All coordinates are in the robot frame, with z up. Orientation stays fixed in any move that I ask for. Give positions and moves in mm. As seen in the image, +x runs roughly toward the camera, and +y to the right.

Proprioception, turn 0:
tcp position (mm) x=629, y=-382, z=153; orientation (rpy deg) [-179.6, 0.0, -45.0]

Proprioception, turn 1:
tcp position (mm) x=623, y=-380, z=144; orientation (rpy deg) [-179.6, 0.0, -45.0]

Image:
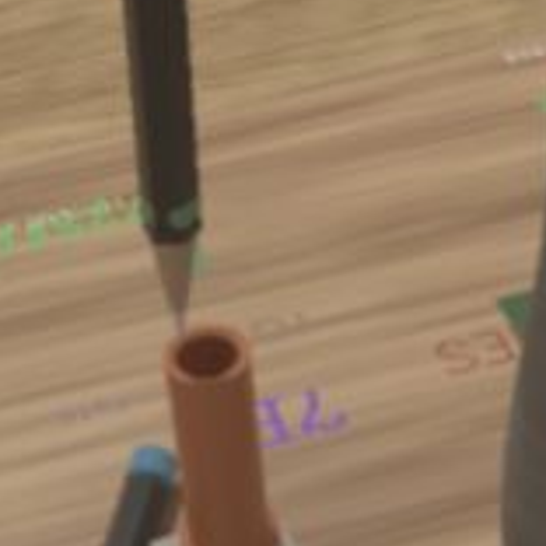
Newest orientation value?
[-179.6, 0.0, -45.0]
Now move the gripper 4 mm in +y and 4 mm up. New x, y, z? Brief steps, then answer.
Now at x=623, y=-380, z=144
Move by x=0, y=4, z=4
x: 623 + 0 = 623
y: -380 + 4 = -376
z: 144 + 4 = 148
Answer: x=623, y=-376, z=148
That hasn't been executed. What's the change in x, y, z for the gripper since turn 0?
x=-6, y=2, z=-9
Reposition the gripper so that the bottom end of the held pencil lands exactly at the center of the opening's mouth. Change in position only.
x=1, y=4, z=-5
